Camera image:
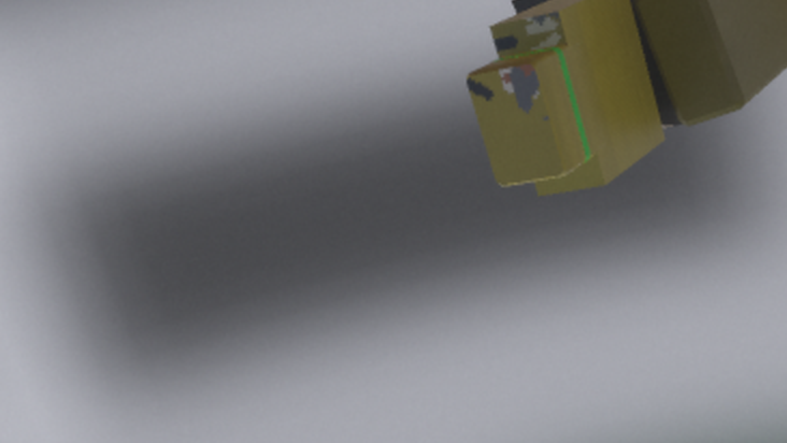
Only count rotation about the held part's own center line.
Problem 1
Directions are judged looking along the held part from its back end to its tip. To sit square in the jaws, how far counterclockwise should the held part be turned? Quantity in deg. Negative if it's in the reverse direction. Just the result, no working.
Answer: -8
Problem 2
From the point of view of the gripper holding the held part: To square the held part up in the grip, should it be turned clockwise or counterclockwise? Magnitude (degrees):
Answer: clockwise, 8°
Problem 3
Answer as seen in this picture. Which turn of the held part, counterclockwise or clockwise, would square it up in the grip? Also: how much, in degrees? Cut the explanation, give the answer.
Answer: counterclockwise, 8°
